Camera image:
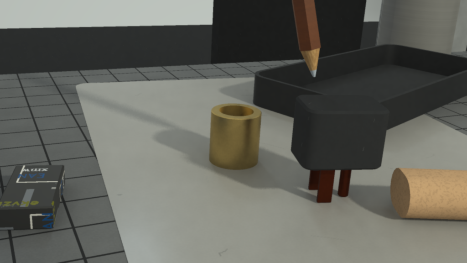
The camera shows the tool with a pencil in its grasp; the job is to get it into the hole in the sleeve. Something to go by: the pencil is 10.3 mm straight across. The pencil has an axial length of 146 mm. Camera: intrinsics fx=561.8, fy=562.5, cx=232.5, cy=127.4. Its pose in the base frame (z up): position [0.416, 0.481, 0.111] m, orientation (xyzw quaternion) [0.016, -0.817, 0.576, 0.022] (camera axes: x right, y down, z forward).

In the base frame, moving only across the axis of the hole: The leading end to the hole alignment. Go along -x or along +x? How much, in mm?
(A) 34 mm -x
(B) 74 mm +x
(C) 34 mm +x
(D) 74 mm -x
C

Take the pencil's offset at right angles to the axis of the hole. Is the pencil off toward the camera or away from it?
toward

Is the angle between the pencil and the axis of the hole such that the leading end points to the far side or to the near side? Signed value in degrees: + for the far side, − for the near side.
-2

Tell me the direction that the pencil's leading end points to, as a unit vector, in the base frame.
[-0.24, 0.05, -0.97]

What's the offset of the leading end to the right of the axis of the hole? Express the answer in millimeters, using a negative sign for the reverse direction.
35

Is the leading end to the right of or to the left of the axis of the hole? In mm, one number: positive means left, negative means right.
-35

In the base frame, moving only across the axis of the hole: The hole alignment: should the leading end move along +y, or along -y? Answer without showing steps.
-y

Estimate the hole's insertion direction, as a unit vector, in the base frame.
[0.00, 0.00, -1.00]

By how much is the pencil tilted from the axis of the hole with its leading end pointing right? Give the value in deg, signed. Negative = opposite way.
14

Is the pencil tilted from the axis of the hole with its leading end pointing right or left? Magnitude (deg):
14° right
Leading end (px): [314, 76]
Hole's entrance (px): [236, 110]
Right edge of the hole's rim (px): [253, 112]
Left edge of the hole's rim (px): [219, 109]
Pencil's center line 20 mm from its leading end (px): [307, 32]
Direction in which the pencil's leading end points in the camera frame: [0.18, 0.94, 0.28]
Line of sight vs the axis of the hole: 72°
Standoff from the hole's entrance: 24 mm
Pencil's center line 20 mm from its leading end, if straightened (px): [318, 32]
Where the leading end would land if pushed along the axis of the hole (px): [308, 125]
